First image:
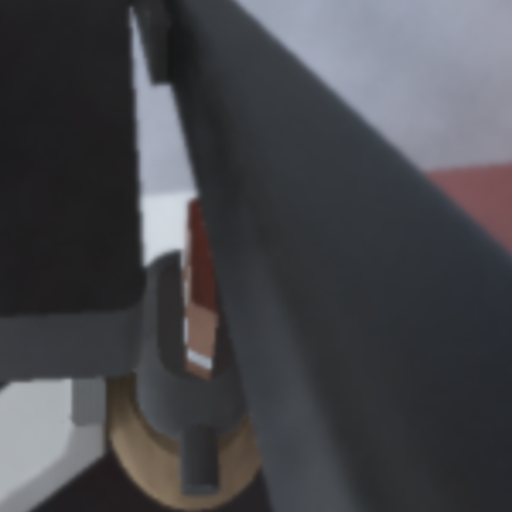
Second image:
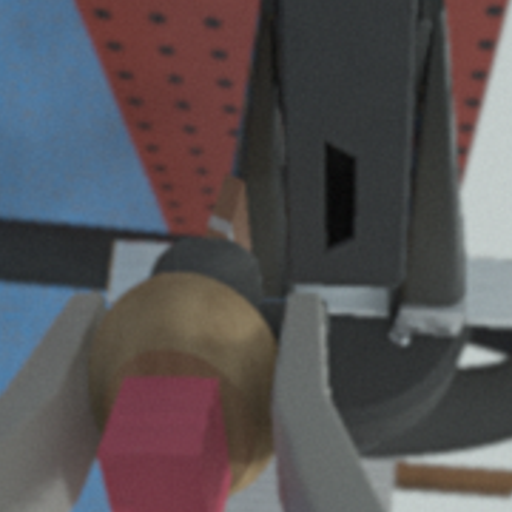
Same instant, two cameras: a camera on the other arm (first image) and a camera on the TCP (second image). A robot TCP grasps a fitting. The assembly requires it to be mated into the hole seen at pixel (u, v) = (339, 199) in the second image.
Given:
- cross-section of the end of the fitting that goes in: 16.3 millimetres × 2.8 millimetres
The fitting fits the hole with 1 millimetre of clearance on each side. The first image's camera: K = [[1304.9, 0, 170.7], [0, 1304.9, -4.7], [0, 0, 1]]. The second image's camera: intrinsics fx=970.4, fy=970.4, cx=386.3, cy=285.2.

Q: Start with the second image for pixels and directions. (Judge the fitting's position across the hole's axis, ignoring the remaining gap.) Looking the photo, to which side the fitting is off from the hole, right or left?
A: Left

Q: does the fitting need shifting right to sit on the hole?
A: yes

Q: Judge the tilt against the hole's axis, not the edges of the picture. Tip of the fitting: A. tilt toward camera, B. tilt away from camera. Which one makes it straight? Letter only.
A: B

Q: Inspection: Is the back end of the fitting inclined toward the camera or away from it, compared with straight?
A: The back end is inclined 4° away from the camera.

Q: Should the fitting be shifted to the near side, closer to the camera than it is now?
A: Yes

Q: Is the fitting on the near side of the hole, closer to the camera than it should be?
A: No

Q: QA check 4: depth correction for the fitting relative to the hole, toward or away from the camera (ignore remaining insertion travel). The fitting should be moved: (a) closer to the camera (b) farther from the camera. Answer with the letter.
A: a
